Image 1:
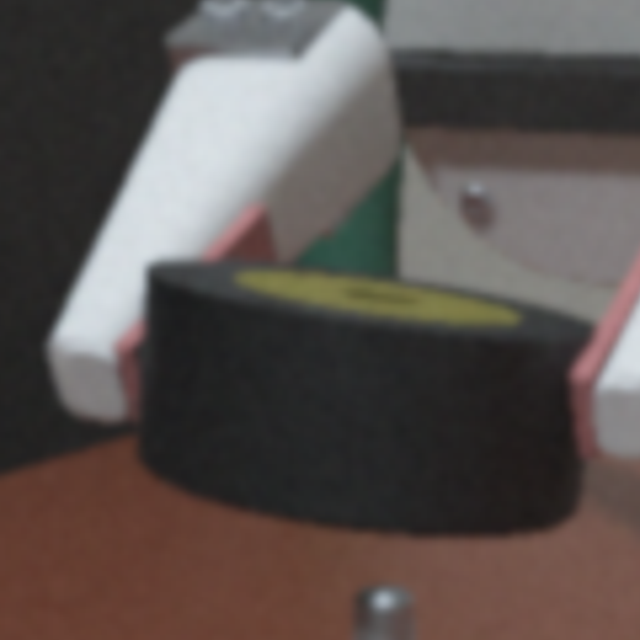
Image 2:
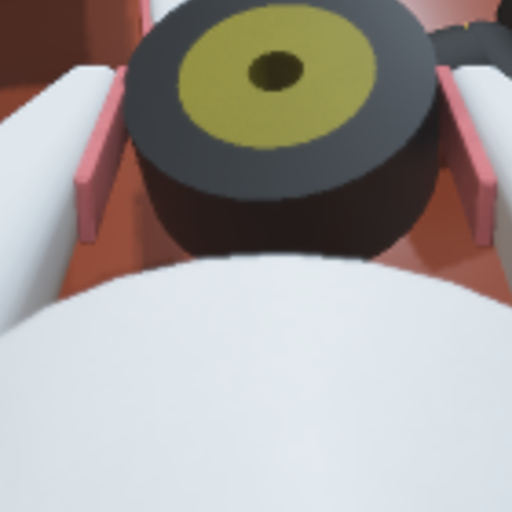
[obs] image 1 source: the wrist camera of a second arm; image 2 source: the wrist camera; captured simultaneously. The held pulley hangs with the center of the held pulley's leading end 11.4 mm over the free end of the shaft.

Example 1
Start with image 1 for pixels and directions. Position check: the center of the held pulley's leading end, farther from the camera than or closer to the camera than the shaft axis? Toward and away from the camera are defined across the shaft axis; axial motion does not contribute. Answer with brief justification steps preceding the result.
Image 1: leading end at (362, 485), shaft at (382, 590)
Image 2: leading end at (291, 157), shaft at (287, 224)
Let g be the gap along the axis, d the offset away from image 1's camera, and s the offset to the right in image 1
s ≈ -1.8 mm
In image 1 it looks 10.4 mm out along the axis: 0.97 g + 0.23 d = 10.4
In image 2 it looks 9.7 mm out along the axis: 0.61 g - 0.73 d - 0.31 s = 9.7
Solving: g = 11.4 mm, d = -3.0 mm
Answer: closer
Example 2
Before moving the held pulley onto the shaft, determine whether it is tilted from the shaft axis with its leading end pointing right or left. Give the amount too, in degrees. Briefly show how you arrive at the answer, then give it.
Leading end at (362, 485)
10 mm back along its center line: (371, 384)
If it were straight, that would be at (360, 383)
The difference has a component of 11.8 px right
At about 10.38 px/mm, that's 11.8 / 10.38 = 1.1 mm
Its back end leans asin(1.1 / 10) = 6° that way, so its leading end points left
Answer: left, 6°
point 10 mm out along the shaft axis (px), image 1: (380, 493)
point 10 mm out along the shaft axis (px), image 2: (287, 182)
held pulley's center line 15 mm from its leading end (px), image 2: (278, 87)
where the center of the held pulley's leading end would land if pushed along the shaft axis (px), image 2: (291, 206)
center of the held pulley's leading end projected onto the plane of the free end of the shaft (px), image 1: (364, 596)
